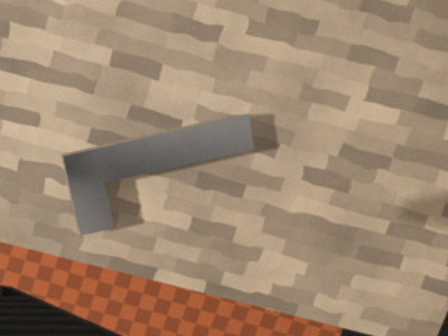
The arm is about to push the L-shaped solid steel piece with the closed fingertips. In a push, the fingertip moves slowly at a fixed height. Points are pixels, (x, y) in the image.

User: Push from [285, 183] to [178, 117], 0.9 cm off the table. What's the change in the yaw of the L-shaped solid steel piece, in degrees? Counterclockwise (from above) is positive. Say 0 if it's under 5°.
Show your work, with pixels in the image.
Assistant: In the image, it goes mostly left.
The center of mass is at [140, 163].
The push's line passes above the center of mass.
Pushing left, above the center of mass, turns it counterclockwise.
Answer: 33
